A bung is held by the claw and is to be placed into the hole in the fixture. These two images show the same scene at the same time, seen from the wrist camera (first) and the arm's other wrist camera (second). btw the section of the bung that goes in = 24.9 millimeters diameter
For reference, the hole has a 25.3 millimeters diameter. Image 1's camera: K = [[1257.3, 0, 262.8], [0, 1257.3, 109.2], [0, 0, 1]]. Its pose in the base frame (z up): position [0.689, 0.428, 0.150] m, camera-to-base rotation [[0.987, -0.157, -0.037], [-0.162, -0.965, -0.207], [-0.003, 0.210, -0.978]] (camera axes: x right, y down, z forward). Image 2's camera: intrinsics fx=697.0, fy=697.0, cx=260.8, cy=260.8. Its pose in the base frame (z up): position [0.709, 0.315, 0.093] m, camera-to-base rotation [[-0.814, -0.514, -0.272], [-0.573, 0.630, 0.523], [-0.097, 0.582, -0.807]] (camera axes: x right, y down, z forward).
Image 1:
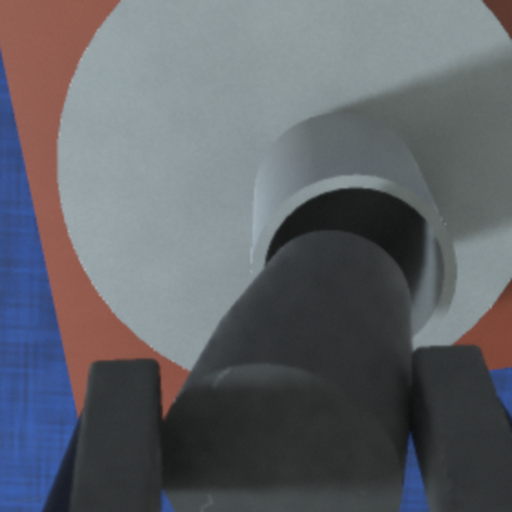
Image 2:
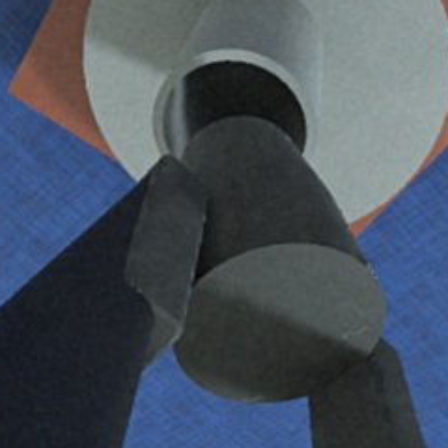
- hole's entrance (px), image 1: (354,274)
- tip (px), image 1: (335,297)
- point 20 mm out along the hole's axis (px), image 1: (364,328)
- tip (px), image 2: (238,171)
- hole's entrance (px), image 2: (234,131)
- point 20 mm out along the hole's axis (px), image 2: (216,188)
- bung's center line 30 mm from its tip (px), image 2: (269,289)
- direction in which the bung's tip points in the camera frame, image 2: [-0.16, -0.61, 0.78]
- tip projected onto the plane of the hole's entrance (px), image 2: (245,144)
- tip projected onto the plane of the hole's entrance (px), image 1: (331,272)
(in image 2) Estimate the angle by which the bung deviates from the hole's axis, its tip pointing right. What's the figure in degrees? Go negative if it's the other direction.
-14.9
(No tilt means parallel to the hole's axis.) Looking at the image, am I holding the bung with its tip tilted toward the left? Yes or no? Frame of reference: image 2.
Yes
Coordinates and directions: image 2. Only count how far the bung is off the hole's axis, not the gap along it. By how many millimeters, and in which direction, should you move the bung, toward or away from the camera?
2 mm toward the camera
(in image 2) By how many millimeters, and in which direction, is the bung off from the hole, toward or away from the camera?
2 mm away from the camera
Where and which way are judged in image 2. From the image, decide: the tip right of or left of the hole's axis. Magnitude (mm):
right, 3 mm
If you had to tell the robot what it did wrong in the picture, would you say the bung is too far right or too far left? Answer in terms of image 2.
I'd say it's too far right.
